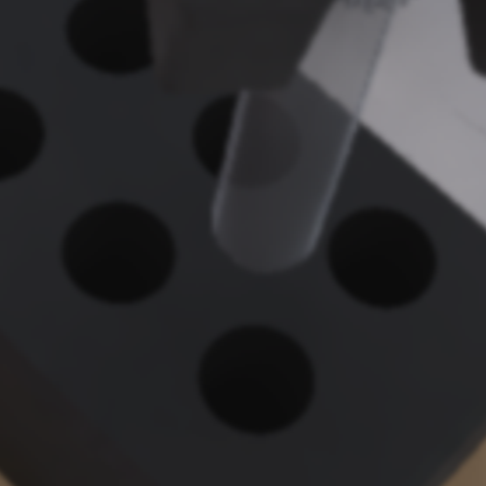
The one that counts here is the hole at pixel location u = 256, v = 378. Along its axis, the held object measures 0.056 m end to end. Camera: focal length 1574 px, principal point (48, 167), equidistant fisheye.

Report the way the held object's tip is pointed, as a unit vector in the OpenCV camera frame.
[-0.03, 0.54, 0.84]
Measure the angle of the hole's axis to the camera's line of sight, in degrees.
23°
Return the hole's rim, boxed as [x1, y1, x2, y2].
[198, 325, 315, 434]
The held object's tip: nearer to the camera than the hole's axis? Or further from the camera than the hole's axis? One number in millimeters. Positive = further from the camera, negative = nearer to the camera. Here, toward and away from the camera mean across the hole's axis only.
8.4
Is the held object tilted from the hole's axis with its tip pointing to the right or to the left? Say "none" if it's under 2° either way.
none
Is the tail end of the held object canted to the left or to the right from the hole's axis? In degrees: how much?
0°
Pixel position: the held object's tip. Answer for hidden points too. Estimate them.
(263, 229)
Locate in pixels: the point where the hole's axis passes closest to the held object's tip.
(274, 329)
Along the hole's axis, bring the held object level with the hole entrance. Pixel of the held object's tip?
(247, 284)
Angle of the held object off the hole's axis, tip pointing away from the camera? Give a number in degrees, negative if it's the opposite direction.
-3
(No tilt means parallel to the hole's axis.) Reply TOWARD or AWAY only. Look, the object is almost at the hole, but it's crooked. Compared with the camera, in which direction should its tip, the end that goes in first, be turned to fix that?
AWAY
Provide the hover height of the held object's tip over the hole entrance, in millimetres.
10.8 mm
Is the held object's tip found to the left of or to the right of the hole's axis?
left
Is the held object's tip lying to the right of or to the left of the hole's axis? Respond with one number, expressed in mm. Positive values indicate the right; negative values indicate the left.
-3.3
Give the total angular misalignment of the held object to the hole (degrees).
3°
